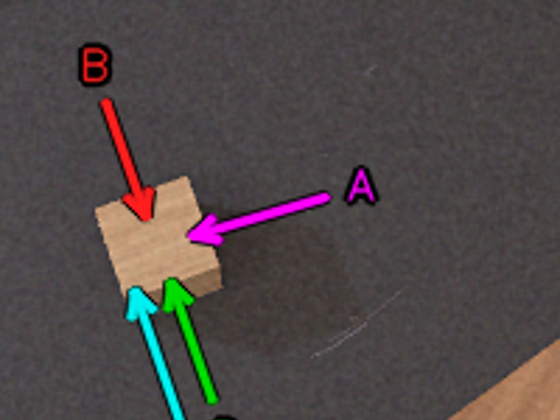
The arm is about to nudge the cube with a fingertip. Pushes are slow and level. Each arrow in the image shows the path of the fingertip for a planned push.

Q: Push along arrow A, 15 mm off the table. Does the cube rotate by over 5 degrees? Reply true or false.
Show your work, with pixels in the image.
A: The push goes from (325, 197) to (193, 235).
In the image, it goes mostly left.
The center of mass is at (159, 248).
The push's line passes through the center of mass.
Pushing left, through the center of mass, slides it with almost no turn.
Answer: false
